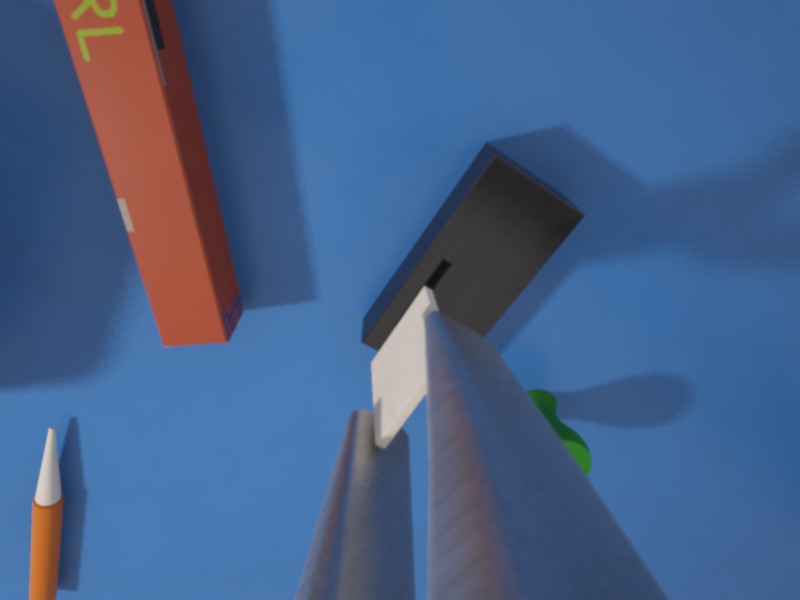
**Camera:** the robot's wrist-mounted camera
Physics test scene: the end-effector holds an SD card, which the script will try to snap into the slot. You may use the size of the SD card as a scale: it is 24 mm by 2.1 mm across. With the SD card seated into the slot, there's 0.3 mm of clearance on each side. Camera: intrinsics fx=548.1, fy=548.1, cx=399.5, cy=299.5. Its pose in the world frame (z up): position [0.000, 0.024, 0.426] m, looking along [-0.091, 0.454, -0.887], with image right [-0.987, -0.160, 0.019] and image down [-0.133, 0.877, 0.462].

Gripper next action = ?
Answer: Tilt the SD card's tail end 3° left and 4° farther from the camera, pivoting on its leading end. Move the SD card 6.5 mm right and 4.9 mm farther from the camera. Then guide it straight in.
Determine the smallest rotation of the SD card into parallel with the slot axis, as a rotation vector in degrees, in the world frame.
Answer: [-4, 2, 0]
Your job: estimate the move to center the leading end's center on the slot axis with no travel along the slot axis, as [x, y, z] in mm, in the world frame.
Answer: [-7.4, 3.2, 0.0]
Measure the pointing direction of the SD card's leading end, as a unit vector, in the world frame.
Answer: [0.04, 0.08, -1.00]
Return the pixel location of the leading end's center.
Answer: (400, 327)
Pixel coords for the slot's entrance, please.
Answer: (422, 296)
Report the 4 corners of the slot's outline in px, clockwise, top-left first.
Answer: (443, 260), (451, 265), (403, 330), (395, 325)
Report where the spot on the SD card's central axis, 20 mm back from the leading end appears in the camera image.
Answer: (407, 369)
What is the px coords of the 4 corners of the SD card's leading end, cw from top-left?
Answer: (424, 285), (431, 289), (378, 366), (371, 362)
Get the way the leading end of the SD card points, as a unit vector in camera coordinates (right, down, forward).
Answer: [-0.07, -0.40, 0.91]
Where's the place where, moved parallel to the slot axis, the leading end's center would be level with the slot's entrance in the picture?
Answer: (398, 283)
